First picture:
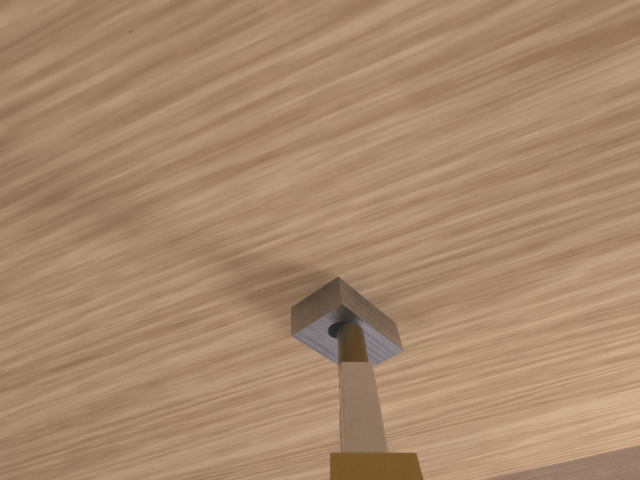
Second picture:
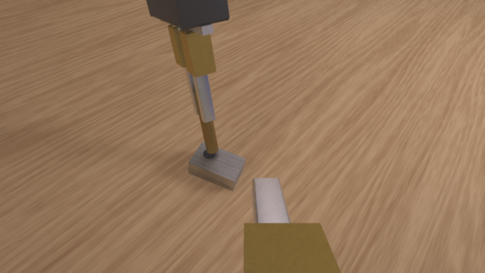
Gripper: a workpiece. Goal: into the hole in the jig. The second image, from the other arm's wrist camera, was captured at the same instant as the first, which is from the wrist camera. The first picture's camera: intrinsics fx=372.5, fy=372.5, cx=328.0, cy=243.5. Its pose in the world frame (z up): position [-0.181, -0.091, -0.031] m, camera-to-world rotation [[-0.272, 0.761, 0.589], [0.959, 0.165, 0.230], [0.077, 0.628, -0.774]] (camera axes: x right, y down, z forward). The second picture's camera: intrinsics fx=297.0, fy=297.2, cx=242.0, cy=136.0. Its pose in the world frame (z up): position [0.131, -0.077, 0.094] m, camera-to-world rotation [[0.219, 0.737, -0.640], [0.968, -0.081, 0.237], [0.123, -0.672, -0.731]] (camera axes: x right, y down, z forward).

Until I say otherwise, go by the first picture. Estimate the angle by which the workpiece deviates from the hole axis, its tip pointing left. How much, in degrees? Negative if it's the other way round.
-2

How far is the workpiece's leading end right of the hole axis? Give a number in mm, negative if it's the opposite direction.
4.0

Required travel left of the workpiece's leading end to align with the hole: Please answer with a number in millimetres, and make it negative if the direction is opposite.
4.0

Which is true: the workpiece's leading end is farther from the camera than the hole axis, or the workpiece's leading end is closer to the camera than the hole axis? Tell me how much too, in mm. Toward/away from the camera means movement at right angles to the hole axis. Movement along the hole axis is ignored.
closer, 0.3 mm

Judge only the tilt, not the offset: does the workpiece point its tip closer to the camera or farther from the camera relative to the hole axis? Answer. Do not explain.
farther

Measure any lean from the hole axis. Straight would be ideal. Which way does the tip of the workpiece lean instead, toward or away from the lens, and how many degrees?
Away from the lens, 21°
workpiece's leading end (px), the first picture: (350, 334)
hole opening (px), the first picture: (341, 330)
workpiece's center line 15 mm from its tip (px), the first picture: (352, 354)
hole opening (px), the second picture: (209, 154)
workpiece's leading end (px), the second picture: (212, 150)
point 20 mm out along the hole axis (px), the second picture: (210, 140)
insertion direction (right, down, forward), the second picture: [-0.12, 0.67, 0.73]
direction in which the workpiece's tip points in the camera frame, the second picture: [0.12, 0.85, 0.52]
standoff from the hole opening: 3.4 mm
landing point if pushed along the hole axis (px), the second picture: (212, 152)
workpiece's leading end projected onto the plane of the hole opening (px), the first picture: (349, 328)
